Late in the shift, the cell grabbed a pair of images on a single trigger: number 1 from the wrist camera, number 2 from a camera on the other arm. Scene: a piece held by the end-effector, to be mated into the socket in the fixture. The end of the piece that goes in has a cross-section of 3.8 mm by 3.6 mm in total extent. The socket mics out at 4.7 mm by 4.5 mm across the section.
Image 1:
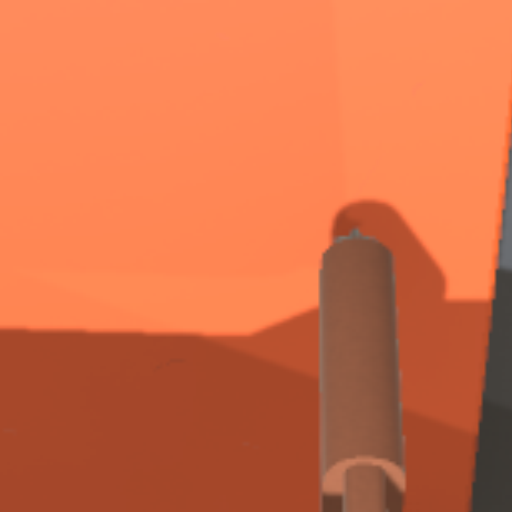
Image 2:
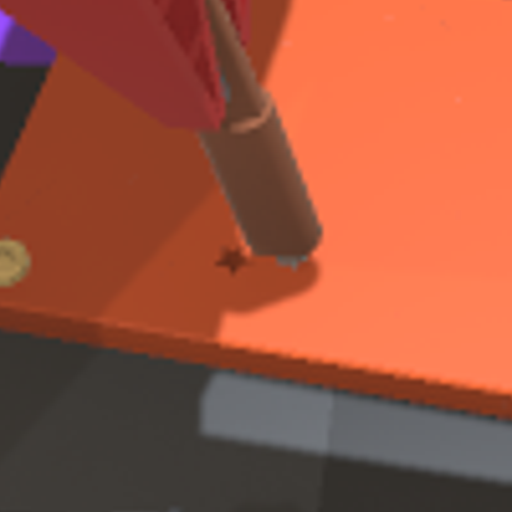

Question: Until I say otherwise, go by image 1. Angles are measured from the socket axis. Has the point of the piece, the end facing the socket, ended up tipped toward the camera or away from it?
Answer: Toward the camera
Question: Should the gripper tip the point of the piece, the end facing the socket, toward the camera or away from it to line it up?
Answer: Away from it
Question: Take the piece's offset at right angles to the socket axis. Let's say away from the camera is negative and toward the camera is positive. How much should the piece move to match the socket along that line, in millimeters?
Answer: -8 mm
